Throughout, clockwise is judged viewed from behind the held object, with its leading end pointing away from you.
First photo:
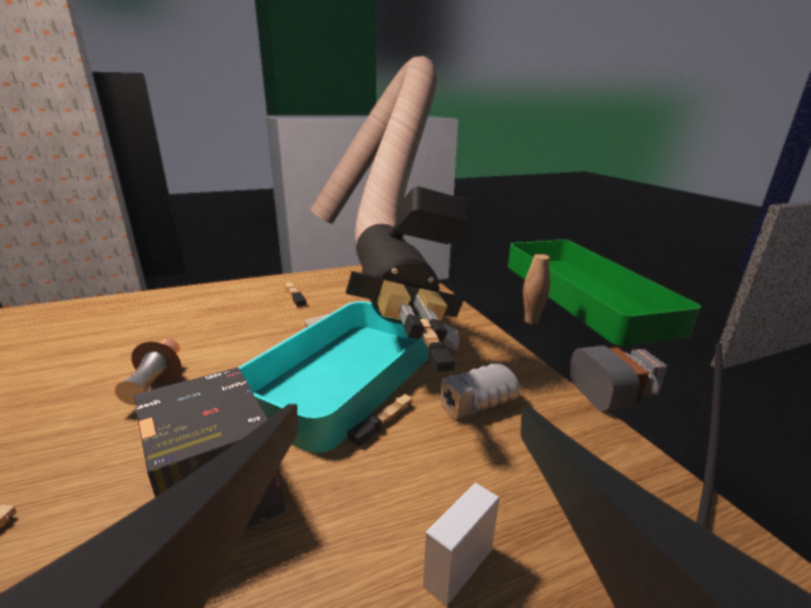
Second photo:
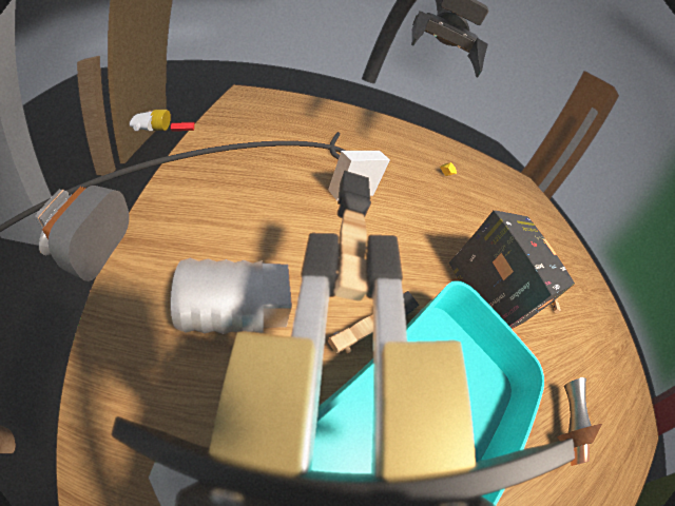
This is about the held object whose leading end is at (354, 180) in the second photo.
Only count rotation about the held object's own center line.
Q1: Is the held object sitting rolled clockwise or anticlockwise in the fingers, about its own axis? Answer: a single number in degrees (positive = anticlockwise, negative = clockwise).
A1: -17
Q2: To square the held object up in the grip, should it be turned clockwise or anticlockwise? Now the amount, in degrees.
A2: Anticlockwise, 17 deg
